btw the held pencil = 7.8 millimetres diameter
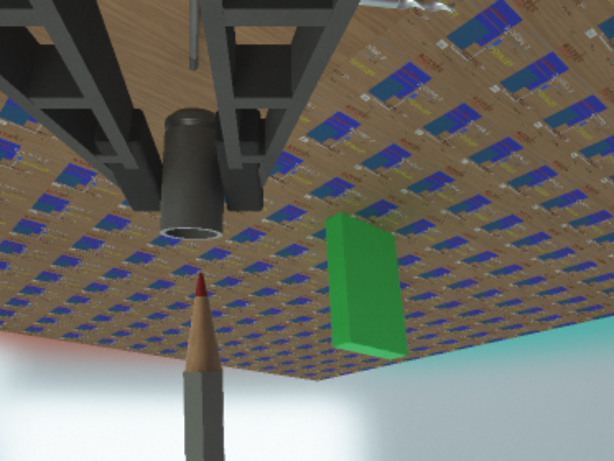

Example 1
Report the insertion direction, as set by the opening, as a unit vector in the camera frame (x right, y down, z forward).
[0.01, -0.99, 0.17]
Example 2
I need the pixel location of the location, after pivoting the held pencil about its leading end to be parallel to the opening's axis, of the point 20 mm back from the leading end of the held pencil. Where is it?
x=196, y=385
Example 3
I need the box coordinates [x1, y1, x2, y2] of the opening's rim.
[165, 228, 217, 238]
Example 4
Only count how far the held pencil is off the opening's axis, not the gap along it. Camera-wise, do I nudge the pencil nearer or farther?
farther
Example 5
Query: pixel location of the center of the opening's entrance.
x=191, y=234
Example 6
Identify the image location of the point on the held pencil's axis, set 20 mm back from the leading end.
x=203, y=384
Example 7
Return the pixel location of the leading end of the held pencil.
x=200, y=272
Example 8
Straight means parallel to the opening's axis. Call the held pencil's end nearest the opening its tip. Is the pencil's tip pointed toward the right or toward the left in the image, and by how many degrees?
Toward the left, 4°
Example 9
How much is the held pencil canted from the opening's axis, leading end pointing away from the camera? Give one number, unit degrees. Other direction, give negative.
-3
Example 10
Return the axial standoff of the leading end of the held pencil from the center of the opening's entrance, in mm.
15
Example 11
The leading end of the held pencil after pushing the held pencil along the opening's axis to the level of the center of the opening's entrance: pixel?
x=203, y=194
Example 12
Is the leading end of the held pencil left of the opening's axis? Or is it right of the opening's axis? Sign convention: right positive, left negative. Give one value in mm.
2
